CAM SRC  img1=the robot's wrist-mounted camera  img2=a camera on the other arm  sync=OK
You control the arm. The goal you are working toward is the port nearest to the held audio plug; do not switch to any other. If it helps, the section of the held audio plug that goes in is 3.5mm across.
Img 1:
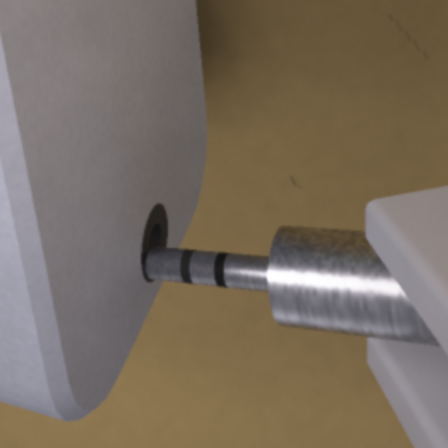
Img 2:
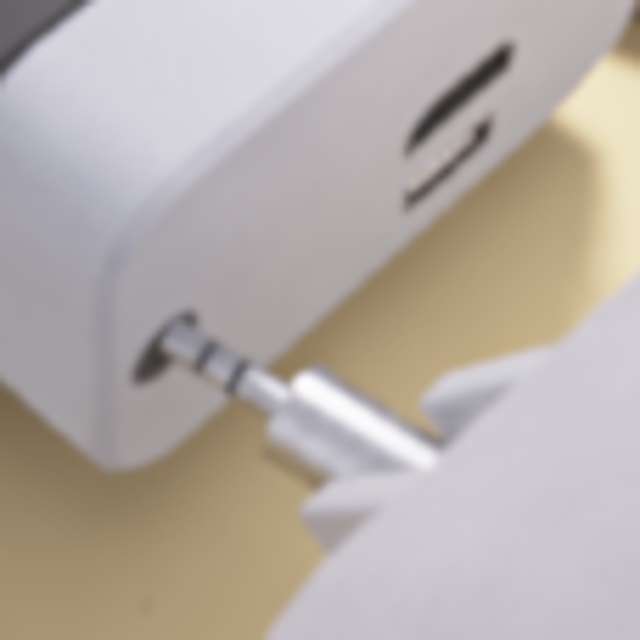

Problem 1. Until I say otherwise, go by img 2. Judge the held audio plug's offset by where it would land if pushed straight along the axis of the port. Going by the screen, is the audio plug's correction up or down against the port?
The correction is down on the screen.
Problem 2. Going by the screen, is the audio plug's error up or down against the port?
The error is up on the screen.
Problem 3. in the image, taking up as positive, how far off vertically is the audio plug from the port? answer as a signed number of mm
+1.2 mm
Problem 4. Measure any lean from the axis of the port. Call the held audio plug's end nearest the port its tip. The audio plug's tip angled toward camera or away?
toward
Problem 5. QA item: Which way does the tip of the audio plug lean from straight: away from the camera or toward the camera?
The tip leans 3° toward the camera.
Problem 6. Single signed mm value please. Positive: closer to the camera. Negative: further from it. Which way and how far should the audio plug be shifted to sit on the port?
-2.9
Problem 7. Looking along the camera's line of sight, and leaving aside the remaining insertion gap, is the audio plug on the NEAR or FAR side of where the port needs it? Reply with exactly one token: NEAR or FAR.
NEAR
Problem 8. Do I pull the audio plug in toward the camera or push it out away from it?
Push it out away from the camera, 2.9 mm.
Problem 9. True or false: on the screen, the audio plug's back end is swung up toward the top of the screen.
True
